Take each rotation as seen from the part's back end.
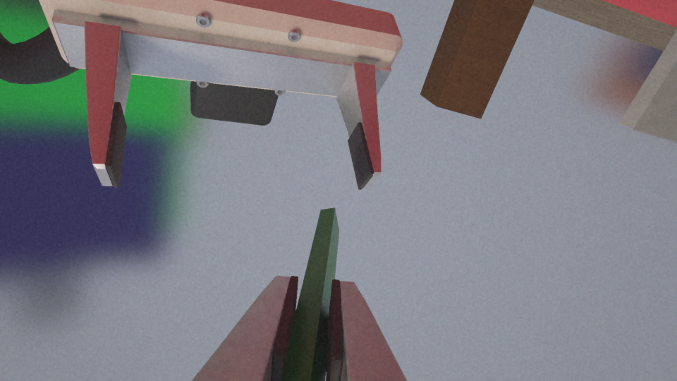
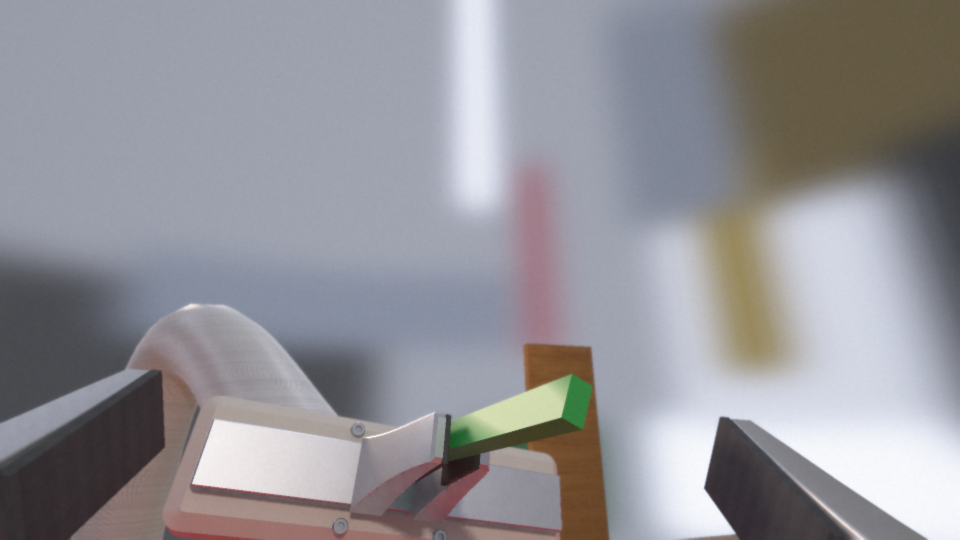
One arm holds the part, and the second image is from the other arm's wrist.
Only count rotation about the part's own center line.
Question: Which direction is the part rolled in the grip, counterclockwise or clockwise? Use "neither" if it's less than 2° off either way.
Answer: counterclockwise
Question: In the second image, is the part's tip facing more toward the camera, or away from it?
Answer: toward
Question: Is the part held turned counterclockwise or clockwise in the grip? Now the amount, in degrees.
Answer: counterclockwise, 15°
